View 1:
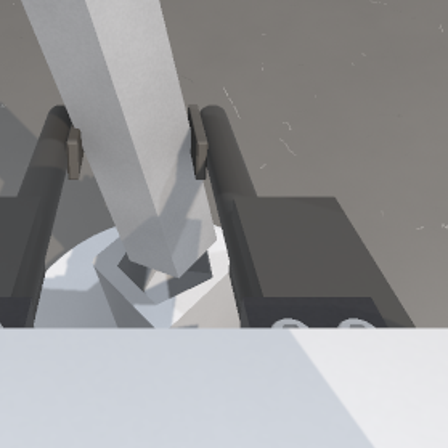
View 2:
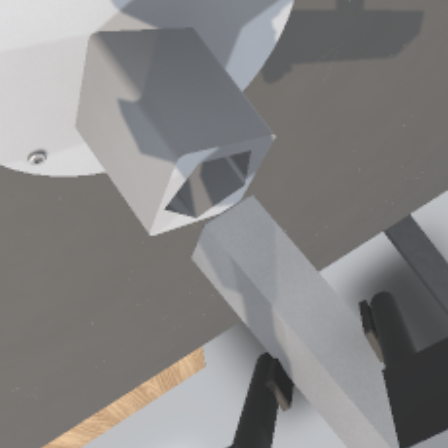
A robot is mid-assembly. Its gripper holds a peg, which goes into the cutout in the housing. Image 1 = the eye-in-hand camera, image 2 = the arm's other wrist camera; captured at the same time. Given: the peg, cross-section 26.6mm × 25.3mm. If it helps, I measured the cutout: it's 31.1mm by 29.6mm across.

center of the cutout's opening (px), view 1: [166, 257]
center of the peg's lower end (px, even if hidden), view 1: [171, 240]
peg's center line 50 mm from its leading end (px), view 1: [133, 123]
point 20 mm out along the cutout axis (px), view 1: [158, 221]
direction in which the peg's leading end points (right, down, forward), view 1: [0.23, 0.73, 0.64]
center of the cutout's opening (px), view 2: [211, 186]
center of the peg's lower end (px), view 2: [225, 225]
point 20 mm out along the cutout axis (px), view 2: [249, 238]
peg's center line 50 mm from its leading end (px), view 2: [334, 355]
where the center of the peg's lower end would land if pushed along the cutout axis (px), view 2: [200, 190]
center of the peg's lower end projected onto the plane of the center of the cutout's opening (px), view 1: [176, 264]

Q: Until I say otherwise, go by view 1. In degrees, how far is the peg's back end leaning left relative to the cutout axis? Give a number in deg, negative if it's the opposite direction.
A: +4

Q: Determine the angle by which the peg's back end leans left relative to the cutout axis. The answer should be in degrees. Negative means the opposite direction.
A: +4

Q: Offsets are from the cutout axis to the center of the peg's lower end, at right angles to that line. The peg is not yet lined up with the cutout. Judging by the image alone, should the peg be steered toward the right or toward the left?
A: Toward the left

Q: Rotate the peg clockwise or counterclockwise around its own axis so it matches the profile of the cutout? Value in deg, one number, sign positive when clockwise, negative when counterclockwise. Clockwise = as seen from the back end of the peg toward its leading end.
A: +20

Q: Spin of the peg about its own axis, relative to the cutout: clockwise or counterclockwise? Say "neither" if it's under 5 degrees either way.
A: counterclockwise

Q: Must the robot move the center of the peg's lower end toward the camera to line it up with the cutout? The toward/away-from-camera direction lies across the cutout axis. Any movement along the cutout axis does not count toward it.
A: no

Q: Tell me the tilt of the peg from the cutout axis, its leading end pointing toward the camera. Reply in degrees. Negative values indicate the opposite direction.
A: +2

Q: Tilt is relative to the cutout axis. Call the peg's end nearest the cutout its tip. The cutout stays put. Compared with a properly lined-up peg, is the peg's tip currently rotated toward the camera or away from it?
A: The tip is rotated 2° toward the camera.
